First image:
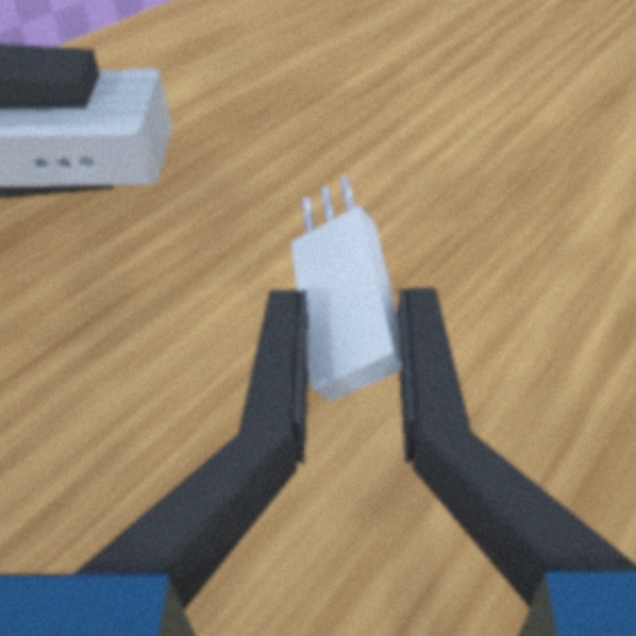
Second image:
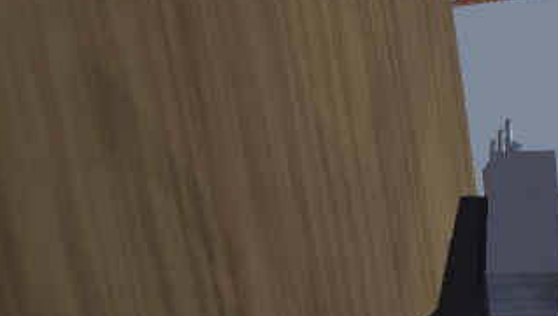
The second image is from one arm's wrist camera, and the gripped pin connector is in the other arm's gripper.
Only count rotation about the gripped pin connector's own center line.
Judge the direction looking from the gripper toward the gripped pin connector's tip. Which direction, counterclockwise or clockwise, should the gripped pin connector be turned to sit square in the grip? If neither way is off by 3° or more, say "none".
clockwise
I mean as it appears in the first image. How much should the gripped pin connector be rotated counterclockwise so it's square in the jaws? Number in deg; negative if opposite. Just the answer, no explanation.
-29
